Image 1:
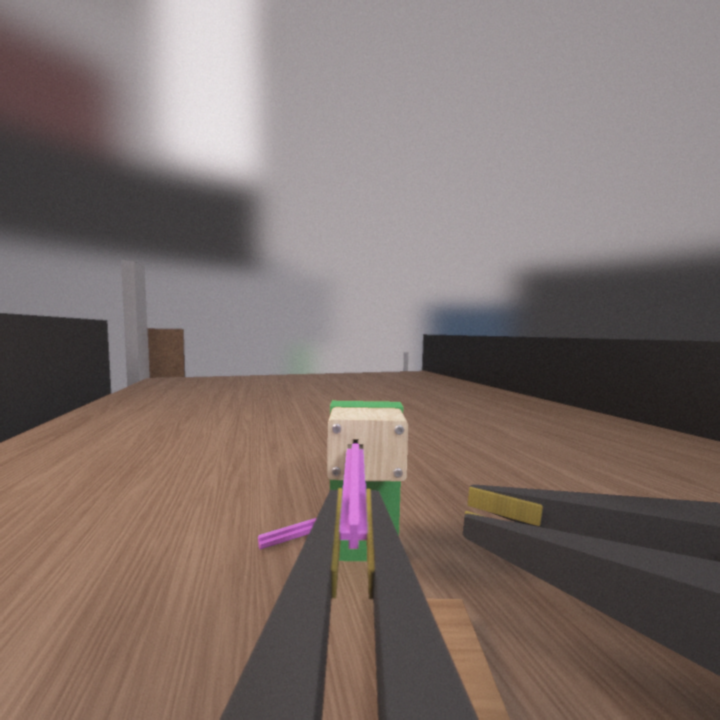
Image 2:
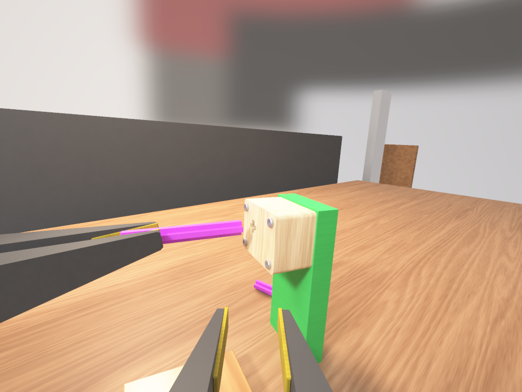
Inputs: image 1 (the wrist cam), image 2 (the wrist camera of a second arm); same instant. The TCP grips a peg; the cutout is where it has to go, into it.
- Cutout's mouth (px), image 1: (355, 447)
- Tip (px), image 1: (355, 451)
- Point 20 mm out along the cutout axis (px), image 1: (355, 460)
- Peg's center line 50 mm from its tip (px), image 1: (354, 498)
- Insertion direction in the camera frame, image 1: [0.00, -0.09, 1.00]
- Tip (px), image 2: (241, 227)
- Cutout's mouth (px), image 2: (253, 227)
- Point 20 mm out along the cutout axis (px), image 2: (225, 229)
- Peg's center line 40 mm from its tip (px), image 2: (181, 233)
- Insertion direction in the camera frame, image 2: [0.91, -0.05, 0.41]
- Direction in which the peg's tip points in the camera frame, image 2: [0.91, -0.05, 0.41]
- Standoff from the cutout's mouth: 9.1 mm
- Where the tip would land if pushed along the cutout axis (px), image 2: (253, 226)
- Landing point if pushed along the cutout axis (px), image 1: (355, 446)

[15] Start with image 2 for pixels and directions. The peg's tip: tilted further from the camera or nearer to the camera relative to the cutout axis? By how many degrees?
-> 0 degrees

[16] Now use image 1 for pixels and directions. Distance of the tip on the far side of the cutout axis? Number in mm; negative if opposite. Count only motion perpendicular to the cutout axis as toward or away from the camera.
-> -0.6
